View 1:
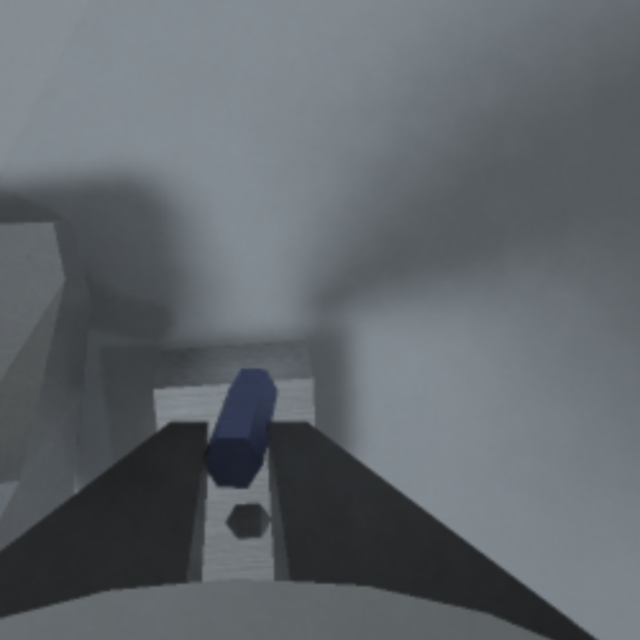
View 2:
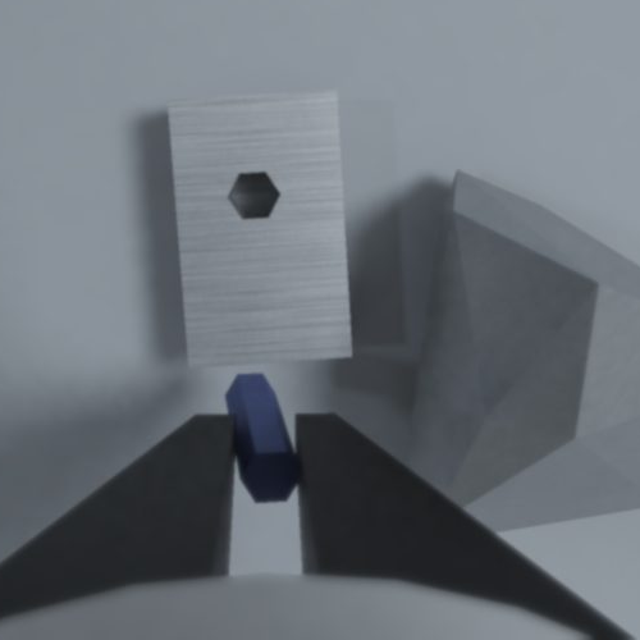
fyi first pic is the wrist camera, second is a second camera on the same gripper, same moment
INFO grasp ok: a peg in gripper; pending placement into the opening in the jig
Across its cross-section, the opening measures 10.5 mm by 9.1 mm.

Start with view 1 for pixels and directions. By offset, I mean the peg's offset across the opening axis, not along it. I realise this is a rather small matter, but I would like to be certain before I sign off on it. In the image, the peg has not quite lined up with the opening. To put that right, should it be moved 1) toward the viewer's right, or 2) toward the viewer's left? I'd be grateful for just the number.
2

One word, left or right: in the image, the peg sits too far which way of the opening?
right

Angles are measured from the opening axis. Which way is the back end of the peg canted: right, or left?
It's canted left.

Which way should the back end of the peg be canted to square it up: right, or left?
It should be canted right.

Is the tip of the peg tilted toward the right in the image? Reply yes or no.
yes

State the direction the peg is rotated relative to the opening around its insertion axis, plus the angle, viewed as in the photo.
clockwise, 4°

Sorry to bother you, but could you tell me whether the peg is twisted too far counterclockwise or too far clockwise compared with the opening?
Clockwise

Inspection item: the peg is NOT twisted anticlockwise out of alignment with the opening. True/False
True

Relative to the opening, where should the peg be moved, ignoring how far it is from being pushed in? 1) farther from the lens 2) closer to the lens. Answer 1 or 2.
1

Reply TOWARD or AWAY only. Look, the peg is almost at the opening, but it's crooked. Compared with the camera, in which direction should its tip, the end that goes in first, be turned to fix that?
TOWARD

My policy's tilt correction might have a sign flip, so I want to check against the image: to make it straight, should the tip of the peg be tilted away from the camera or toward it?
The tip should be tilted toward the camera.

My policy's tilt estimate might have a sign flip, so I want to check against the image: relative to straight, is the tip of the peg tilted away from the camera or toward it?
The tip is tilted away from the camera.
